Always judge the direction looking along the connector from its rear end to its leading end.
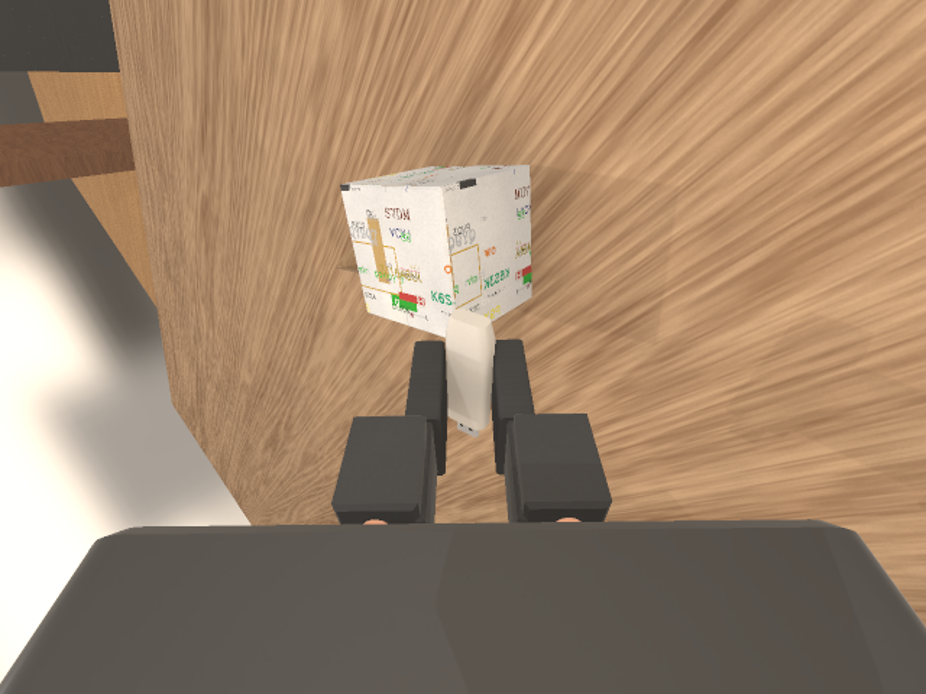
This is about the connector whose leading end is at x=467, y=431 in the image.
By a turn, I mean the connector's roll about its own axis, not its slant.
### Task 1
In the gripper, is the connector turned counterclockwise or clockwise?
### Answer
Clockwise
